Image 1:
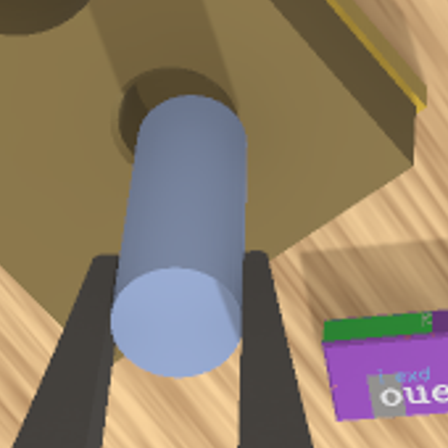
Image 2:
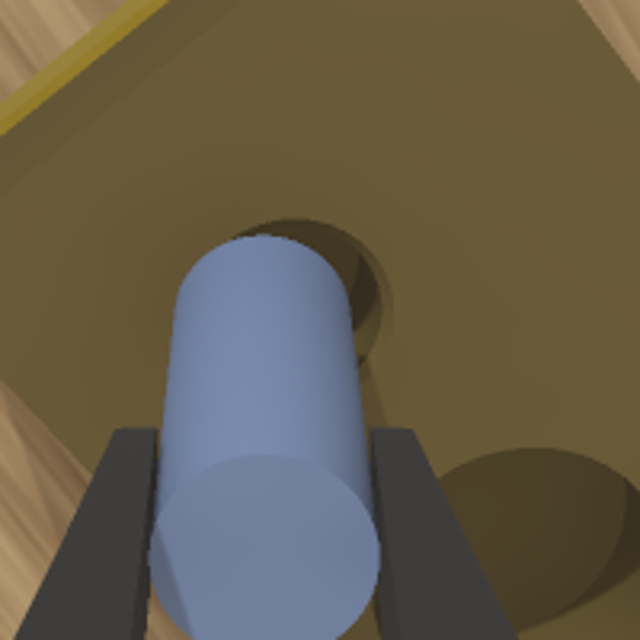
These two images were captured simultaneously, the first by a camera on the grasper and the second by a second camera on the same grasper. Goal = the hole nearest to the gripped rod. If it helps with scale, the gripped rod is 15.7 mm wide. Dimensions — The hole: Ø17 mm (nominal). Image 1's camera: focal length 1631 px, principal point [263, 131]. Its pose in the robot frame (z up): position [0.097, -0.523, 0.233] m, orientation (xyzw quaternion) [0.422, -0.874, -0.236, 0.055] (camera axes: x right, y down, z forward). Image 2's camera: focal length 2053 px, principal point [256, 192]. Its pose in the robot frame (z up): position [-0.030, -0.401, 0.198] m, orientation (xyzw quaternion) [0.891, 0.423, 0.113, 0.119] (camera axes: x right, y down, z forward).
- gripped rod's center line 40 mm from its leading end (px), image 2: [264, 525]
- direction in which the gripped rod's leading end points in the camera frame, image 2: [0.00, -0.30, 0.95]
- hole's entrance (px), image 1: [174, 126]
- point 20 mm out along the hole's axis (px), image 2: [319, 408]
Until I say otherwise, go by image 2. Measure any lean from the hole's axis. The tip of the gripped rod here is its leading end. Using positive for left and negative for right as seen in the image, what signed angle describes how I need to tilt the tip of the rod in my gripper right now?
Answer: 5°
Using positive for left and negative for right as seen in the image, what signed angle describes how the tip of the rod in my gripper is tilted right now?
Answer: -5°
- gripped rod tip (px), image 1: [192, 144]
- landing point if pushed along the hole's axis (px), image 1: [195, 134]
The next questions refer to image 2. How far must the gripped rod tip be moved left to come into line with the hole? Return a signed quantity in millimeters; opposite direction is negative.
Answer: -2.5
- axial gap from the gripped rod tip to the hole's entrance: 3.0 mm
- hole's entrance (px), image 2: [290, 318]
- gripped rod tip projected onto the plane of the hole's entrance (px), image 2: [258, 306]
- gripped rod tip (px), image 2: [262, 319]
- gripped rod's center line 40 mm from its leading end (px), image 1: [178, 300]
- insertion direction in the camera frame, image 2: [-0.10, -0.31, 0.95]
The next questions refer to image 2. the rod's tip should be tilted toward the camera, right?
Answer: yes
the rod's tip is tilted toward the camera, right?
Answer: no
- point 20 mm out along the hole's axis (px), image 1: [152, 194]
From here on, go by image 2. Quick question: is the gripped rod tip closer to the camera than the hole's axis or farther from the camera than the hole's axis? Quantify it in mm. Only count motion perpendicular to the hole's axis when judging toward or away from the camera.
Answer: closer, 2.0 mm
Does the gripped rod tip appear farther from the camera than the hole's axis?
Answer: no
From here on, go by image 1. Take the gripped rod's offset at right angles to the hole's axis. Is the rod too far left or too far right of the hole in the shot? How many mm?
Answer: Right, 3.1 mm
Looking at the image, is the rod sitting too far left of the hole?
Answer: No
